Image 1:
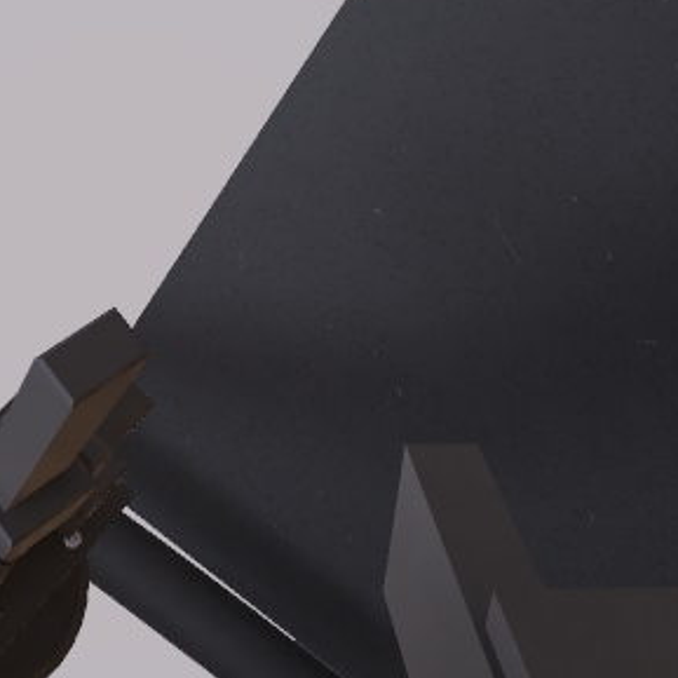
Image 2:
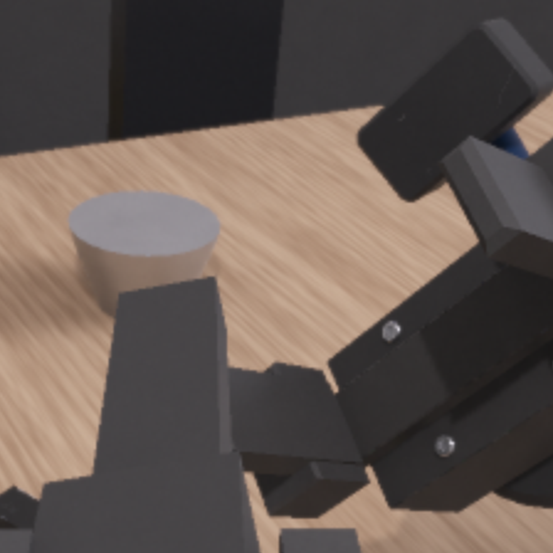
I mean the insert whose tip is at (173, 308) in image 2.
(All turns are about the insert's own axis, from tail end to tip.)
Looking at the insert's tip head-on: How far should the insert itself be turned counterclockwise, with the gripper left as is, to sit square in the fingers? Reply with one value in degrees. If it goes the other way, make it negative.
+12
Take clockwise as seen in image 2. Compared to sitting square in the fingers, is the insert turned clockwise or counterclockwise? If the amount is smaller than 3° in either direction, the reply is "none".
Counterclockwise
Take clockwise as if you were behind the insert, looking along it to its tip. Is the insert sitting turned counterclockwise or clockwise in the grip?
Counterclockwise
